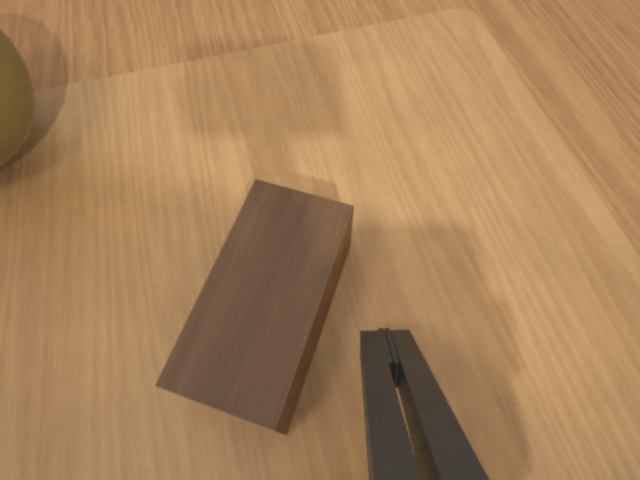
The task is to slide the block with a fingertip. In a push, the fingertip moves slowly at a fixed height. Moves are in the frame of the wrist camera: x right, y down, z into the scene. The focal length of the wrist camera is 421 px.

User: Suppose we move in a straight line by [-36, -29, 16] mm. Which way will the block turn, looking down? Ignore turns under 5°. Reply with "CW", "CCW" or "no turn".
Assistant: CCW

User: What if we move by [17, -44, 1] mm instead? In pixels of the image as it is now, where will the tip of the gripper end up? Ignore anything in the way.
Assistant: [436, 197]

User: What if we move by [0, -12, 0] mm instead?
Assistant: [383, 301]
